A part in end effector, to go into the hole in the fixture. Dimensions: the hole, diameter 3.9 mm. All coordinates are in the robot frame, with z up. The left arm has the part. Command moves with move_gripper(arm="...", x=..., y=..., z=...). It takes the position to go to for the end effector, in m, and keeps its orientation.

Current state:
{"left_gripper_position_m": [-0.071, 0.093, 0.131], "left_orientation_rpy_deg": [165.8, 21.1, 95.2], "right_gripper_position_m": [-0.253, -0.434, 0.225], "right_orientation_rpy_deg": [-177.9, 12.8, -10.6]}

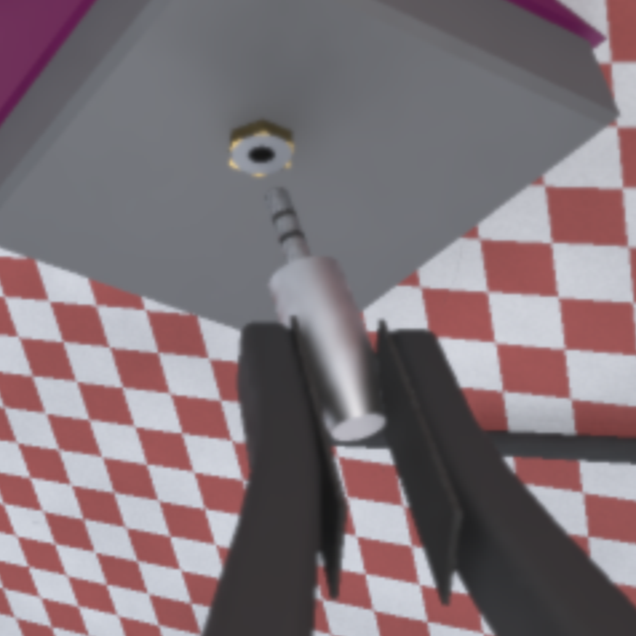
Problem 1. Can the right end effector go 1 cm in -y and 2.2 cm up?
move_gripper(arm="right", x=-0.253, y=-0.444, z=0.247)
